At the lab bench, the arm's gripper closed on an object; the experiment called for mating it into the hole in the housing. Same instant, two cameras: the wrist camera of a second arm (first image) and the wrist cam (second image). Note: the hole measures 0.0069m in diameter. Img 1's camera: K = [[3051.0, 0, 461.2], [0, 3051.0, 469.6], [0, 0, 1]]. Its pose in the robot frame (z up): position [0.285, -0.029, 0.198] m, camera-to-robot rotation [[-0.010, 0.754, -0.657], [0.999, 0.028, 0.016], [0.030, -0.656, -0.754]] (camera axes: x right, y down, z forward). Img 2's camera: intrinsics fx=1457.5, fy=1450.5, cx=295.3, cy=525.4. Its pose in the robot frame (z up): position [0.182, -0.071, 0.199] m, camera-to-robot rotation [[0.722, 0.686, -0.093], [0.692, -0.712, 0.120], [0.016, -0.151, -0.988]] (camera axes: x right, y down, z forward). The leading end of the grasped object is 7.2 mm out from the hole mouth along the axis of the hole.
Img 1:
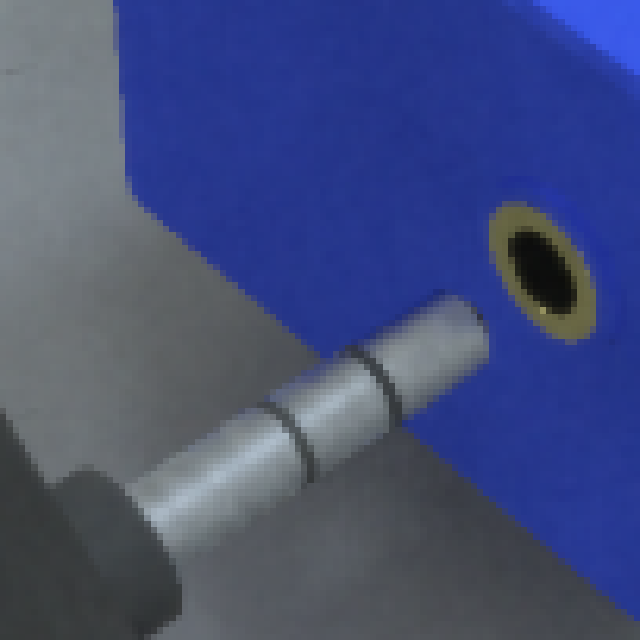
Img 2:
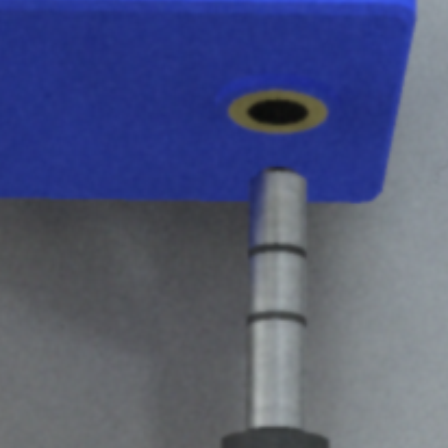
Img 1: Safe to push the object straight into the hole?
Yes. It's lined up and straight, so slide it straight in.

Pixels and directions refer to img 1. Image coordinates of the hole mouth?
[542, 271]

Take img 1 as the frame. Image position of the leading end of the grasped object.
[468, 323]

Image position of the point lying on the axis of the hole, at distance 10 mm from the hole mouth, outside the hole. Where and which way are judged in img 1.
[436, 340]

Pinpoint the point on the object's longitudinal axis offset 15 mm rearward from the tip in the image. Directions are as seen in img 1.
[302, 431]

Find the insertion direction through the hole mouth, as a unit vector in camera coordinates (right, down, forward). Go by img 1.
[0.73, -0.50, 0.46]

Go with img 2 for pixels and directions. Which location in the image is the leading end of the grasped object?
[278, 174]

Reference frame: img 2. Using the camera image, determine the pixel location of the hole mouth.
[277, 112]

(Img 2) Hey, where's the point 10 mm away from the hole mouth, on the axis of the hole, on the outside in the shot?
[276, 198]

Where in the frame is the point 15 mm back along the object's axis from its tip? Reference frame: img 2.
[276, 305]

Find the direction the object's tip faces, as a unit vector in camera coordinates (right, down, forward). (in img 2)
[0.01, -0.99, 0.15]

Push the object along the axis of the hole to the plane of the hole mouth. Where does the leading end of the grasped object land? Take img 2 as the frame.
[278, 113]

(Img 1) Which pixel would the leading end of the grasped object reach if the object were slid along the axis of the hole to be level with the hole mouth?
[543, 275]
